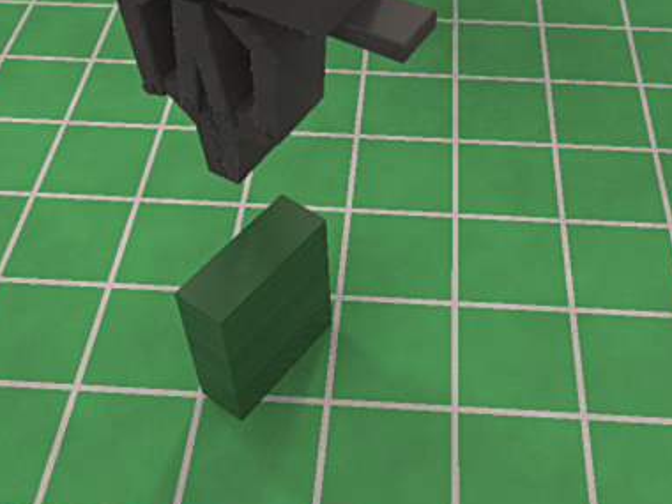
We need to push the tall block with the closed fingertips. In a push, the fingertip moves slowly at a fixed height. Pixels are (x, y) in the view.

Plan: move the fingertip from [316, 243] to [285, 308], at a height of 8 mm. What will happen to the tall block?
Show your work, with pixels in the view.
In the view, it goes mostly down.
The center of mass is at [261, 309]. Projected to the push's height, it's at [267, 344].
The push's line passes through the center of mass.
Pushing down, through the center of mass, slides it with almost no turn.
Answer: It slides along with almost no turn.
